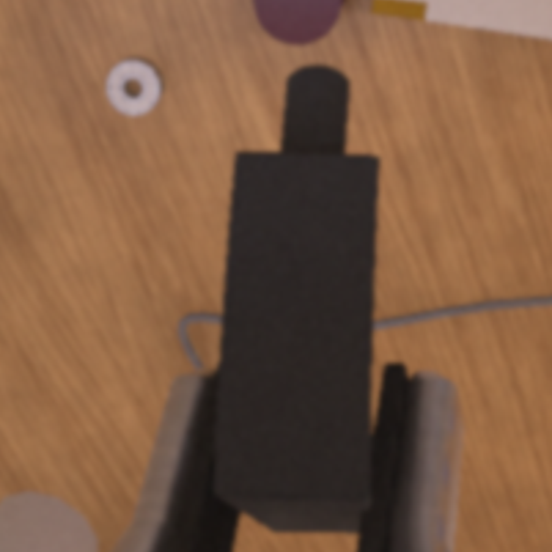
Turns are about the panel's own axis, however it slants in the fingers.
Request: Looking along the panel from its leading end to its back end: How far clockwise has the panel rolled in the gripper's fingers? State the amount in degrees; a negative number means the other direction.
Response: -12
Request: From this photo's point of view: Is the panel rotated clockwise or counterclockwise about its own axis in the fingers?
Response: clockwise
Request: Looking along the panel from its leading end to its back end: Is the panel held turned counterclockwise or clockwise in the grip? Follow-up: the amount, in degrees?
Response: counterclockwise, 12 deg
